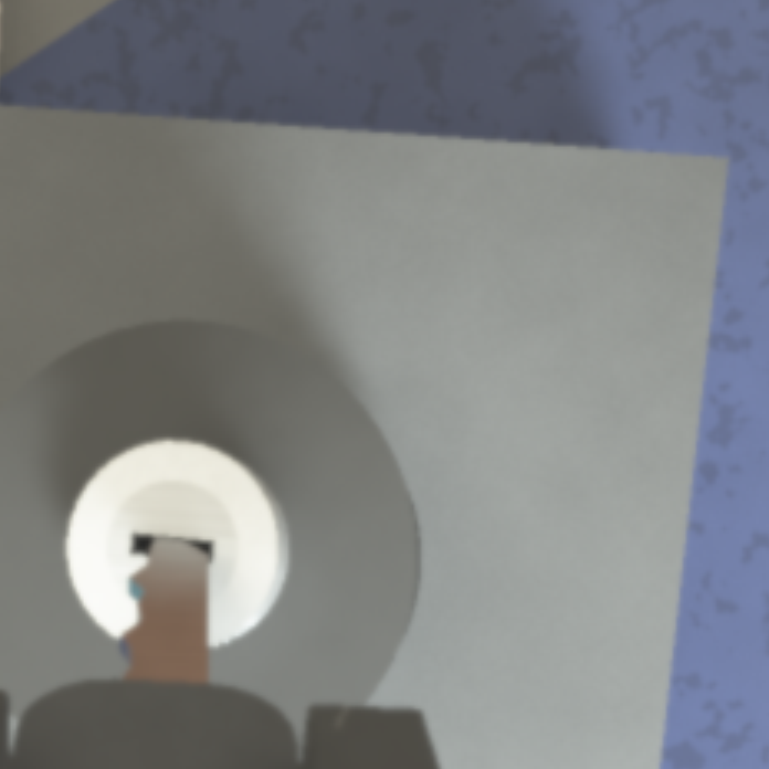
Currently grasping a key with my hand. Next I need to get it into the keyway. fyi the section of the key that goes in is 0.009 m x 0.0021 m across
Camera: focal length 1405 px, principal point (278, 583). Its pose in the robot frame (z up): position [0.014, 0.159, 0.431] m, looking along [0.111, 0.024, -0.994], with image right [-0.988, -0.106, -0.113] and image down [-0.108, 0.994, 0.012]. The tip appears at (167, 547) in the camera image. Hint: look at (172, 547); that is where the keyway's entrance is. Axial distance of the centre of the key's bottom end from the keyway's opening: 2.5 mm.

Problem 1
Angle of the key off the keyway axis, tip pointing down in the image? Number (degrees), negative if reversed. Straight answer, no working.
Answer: -31
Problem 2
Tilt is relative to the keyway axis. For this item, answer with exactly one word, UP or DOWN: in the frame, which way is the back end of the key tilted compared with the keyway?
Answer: DOWN
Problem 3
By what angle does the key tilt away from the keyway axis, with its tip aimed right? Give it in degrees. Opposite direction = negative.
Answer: -8
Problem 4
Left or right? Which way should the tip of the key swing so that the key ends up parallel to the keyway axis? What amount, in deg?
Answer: 8° right
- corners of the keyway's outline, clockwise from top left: (131, 532), (214, 541), (212, 563), (129, 554)
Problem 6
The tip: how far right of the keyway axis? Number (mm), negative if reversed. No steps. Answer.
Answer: 0.0
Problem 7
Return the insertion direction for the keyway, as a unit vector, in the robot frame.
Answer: [0.00, 0.00, -1.00]
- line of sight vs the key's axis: 30°
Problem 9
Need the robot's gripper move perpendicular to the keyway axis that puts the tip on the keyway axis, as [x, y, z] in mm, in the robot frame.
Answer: [0.0, 0.0, 0.0]
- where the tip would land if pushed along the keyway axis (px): (172, 547)
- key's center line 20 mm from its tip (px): (162, 650)
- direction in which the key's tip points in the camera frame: [-0.04, -0.52, 0.85]
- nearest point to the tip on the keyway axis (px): (167, 547)
